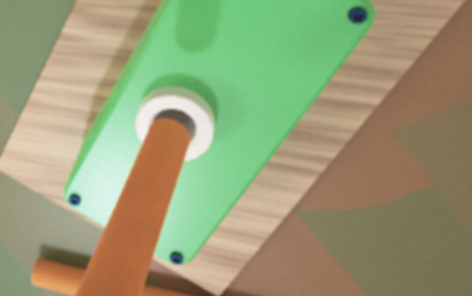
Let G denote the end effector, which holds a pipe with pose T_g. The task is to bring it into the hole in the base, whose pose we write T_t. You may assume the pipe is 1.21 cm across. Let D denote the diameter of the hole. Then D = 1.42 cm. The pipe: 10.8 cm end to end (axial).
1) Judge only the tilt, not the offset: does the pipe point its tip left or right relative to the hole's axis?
Right

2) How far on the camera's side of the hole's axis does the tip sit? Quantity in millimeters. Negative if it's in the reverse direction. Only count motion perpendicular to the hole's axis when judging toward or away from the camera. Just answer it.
+9.3

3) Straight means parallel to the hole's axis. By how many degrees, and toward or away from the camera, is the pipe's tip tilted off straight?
4 degrees, toward the camera.
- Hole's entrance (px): (173,129)
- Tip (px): (168,136)
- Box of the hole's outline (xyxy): [151, 109, 196, 148]
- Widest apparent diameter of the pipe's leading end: 44 px
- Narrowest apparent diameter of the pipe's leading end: 34 px
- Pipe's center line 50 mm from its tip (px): (123,256)
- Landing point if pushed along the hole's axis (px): (174,103)
